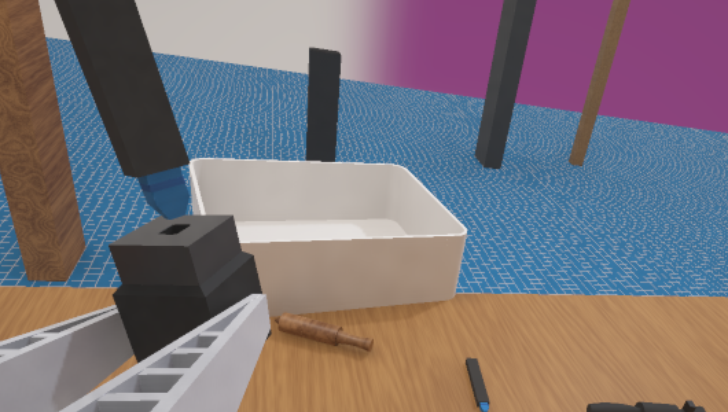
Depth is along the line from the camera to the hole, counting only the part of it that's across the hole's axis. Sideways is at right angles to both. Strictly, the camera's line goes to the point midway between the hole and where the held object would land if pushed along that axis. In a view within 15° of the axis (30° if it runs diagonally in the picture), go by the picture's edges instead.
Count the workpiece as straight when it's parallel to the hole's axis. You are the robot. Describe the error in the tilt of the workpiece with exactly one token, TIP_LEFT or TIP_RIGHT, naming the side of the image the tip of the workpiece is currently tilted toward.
TIP_RIGHT
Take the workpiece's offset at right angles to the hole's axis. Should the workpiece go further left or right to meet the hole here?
left
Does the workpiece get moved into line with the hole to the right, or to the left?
left
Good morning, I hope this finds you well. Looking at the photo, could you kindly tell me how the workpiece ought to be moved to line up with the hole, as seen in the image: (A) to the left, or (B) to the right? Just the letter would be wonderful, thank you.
A
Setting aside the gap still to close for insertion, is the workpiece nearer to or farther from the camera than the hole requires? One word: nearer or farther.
nearer
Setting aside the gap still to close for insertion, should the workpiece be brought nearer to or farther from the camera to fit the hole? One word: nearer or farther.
farther
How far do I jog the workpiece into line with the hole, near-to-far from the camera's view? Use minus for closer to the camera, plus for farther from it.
+29 mm
